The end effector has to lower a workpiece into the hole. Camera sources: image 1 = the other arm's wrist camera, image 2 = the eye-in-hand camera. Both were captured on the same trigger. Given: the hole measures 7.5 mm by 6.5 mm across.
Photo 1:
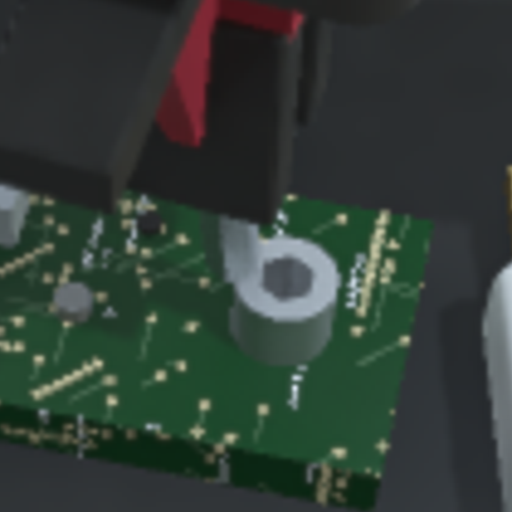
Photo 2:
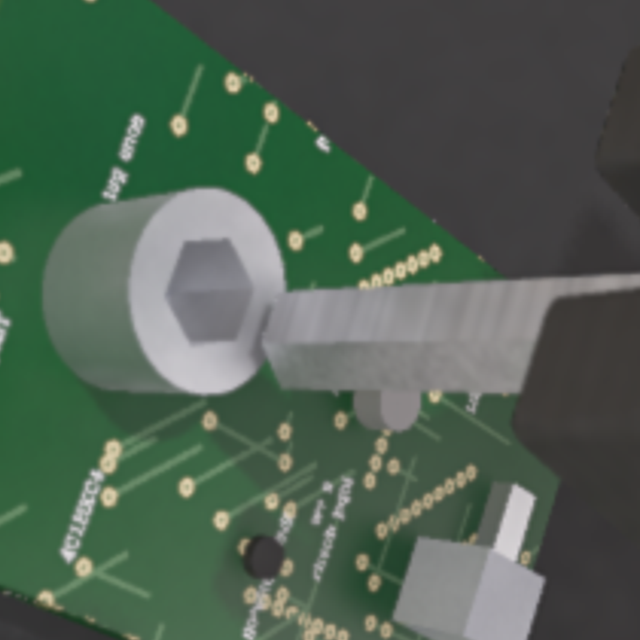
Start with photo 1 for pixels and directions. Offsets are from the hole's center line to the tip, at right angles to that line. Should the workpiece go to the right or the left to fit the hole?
It should go to the right.

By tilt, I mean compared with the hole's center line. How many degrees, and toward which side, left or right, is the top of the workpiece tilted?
7 degrees, left

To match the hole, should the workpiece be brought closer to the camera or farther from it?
Closer

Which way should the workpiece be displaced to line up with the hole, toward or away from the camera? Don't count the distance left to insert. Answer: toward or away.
toward

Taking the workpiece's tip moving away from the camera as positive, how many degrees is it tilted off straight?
3°

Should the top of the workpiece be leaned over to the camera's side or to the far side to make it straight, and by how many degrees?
To the far side, 3 degrees.
